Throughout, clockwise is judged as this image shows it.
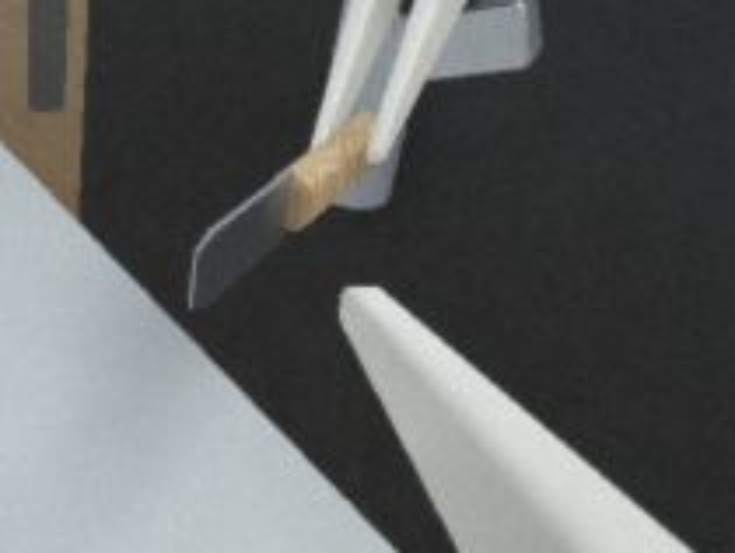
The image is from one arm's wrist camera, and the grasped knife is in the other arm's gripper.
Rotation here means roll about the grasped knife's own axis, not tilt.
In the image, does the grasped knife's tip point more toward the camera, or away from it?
toward
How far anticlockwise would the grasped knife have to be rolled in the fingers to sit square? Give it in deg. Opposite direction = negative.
+18
